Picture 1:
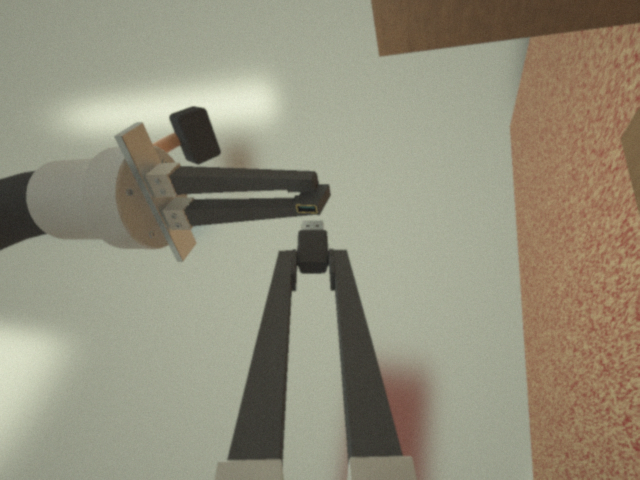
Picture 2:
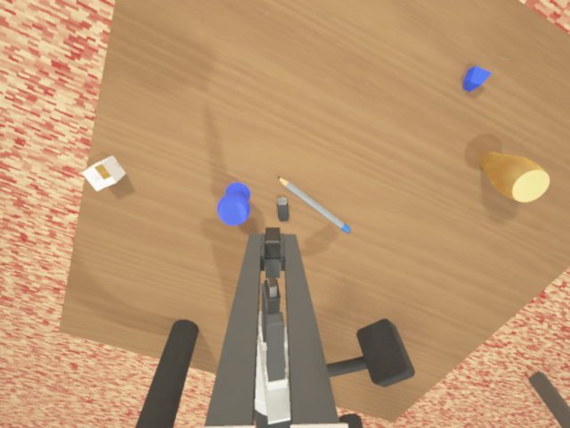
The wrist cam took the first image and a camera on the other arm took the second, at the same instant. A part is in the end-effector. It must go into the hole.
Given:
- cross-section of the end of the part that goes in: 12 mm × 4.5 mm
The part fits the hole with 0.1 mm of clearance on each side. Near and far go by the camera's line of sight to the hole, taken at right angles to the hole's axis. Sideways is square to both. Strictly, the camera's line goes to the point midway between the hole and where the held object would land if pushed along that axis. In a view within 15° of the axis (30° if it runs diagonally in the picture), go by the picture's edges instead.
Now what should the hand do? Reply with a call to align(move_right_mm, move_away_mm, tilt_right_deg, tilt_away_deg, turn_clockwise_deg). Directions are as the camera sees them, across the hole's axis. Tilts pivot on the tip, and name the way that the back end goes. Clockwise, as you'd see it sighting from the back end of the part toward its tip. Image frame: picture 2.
align(0.4, -8.6, 0, -20, -9)

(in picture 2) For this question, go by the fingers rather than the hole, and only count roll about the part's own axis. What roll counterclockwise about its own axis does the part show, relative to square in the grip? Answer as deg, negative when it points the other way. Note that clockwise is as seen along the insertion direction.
0
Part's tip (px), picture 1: [312, 223]
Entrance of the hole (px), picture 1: [306, 209]
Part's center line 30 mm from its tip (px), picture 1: [312, 257]
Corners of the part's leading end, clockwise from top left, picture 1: [301, 220], [323, 220], [323, 226], [302, 227]
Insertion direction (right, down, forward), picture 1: [0.31, -0.61, 0.73]
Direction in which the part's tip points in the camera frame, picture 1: [-0.02, -0.59, 0.81]
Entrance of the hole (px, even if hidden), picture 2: [272, 269]
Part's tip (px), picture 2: [271, 278]
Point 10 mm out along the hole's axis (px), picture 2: [272, 283]
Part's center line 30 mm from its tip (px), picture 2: [272, 301]
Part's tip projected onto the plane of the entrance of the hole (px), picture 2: [271, 260]
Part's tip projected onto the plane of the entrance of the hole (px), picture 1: [320, 210]

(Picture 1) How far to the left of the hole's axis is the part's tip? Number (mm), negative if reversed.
-7.3

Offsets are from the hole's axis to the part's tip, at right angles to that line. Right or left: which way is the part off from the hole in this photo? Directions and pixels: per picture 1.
It's off to the right.
